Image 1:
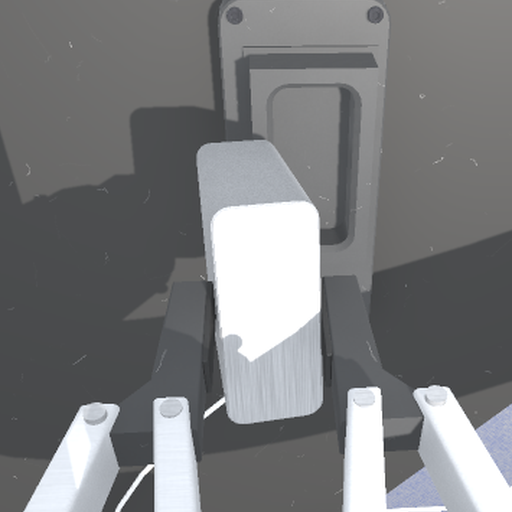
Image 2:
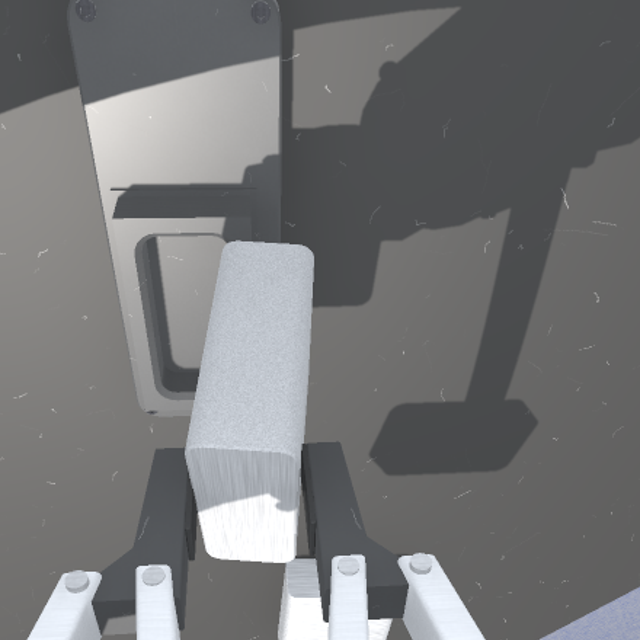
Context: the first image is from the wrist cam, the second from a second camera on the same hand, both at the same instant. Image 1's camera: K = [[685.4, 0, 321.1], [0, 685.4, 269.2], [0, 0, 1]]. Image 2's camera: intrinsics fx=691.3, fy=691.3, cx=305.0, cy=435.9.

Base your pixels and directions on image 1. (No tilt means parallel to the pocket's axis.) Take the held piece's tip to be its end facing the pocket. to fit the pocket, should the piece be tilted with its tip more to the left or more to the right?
right
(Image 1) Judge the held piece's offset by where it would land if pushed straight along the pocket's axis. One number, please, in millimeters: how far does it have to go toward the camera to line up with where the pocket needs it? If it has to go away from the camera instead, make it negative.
+11 mm
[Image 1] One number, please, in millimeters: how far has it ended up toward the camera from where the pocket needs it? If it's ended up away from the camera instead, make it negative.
-11 mm
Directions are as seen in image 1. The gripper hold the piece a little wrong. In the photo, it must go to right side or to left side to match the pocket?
Right side
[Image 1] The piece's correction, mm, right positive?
25 mm
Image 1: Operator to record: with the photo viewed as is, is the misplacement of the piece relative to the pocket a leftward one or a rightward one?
Leftward
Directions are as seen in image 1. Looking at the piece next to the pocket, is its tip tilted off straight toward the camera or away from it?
Its tip is tilted off away from the camera.
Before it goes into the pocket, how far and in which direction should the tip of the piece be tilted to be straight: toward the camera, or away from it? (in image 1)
12° toward the camera
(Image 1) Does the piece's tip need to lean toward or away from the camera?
It needs to lean toward the camera.
